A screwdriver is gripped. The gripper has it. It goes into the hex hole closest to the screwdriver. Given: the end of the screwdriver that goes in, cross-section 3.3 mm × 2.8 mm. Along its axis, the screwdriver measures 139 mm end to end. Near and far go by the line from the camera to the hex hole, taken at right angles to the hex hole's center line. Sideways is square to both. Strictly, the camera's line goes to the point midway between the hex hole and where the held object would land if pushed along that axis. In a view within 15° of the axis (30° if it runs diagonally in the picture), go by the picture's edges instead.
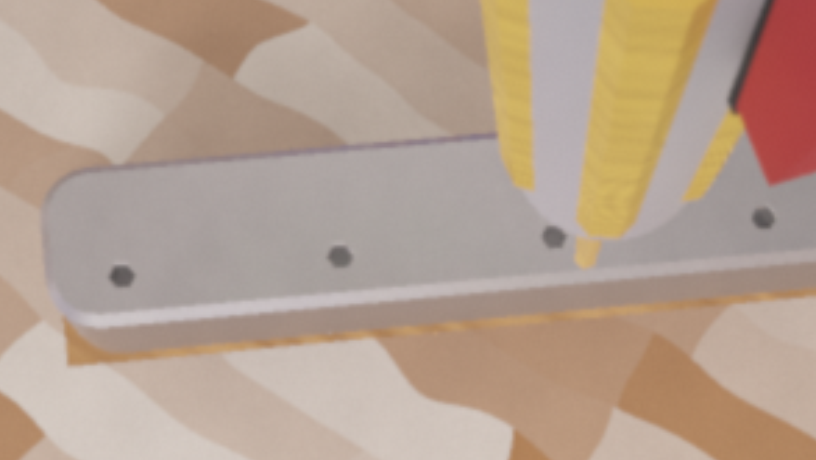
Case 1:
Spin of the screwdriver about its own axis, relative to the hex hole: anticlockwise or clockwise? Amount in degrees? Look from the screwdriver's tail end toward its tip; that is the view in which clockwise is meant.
Can't tell exactly from this view: somewhere between 10.0° clockwise and 21.0° anticlockwise. A closer look or another angle would help.
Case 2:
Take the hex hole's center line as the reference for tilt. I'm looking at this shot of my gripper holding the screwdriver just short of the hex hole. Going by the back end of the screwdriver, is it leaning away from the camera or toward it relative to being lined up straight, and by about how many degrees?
Toward the camera, 9.9°
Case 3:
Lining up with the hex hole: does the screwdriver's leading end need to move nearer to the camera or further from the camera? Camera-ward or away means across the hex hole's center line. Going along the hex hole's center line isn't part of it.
further
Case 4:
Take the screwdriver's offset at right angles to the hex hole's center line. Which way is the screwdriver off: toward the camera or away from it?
Toward the camera, 5.4 mm.
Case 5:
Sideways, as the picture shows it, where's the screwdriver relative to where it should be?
Too far right
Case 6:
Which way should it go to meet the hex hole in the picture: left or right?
Left
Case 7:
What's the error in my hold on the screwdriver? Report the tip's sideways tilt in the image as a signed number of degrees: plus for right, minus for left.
3.1°
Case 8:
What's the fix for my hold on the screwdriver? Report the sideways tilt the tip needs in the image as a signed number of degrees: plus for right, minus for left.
-3.1°
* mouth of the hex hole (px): (554, 236)
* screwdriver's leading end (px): (585, 257)
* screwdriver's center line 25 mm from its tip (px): (592, 225)
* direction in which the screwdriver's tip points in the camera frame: [0.06, -0.07, 1.00]
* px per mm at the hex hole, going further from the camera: 6.5
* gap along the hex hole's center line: 13.7 mm
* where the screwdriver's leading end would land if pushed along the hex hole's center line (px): (571, 284)
